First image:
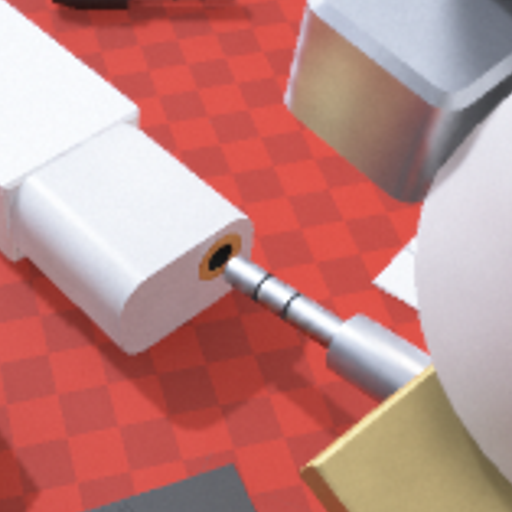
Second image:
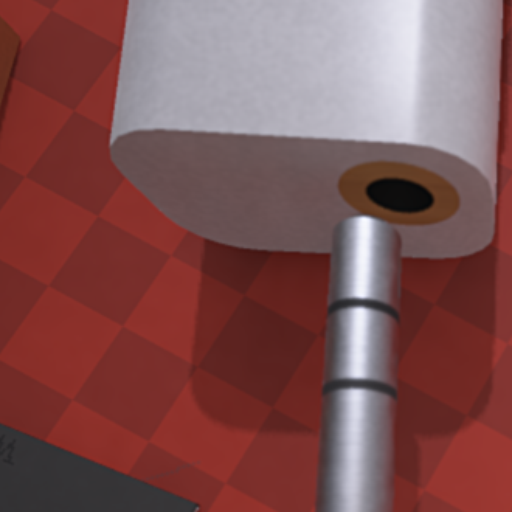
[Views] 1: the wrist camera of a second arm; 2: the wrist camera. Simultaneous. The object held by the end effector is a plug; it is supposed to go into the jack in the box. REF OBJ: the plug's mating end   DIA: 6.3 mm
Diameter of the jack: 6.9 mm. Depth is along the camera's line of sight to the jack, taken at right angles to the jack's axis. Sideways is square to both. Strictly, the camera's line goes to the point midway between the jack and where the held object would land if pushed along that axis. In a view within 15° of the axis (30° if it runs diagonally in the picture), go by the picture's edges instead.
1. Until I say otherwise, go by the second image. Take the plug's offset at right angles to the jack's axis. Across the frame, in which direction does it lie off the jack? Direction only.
left

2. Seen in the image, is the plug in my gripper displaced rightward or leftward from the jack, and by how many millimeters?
Leftward, 2.9 mm

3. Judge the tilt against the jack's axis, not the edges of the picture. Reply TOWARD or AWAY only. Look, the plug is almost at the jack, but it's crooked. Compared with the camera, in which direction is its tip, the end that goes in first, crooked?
AWAY

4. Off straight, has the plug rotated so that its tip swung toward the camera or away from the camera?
Away from the camera

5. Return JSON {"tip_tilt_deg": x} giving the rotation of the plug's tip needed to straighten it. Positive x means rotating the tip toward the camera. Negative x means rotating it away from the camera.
{"tip_tilt_deg": 7.7}

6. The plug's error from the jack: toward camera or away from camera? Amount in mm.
Toward camera, 2.9 mm.

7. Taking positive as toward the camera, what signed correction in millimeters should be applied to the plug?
-2.9 mm

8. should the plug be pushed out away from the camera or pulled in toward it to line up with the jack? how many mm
pushed out away from the camera, 2.9 mm
